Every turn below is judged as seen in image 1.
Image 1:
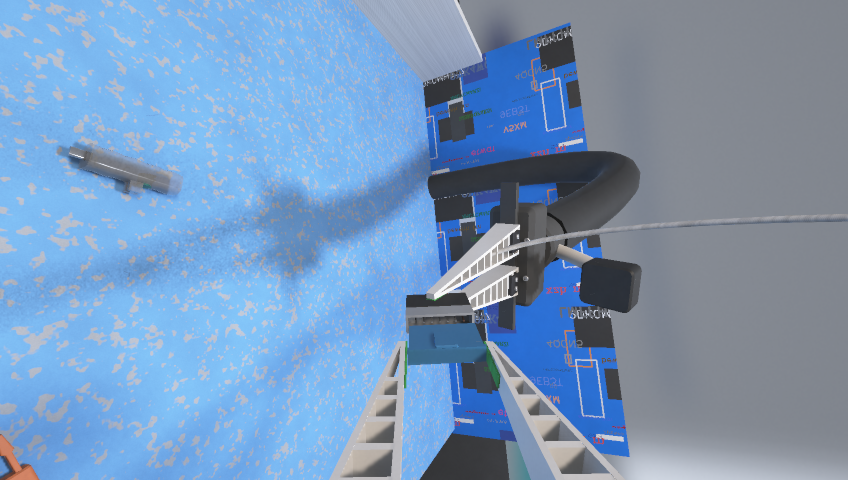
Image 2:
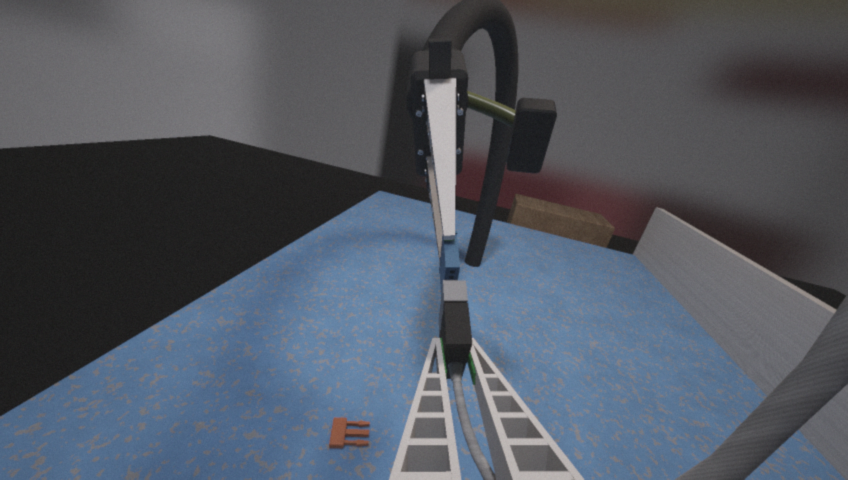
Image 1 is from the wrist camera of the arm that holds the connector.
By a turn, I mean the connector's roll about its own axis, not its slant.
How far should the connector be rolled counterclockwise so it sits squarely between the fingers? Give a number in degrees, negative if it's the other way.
-3.1
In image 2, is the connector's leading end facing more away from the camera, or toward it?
Toward
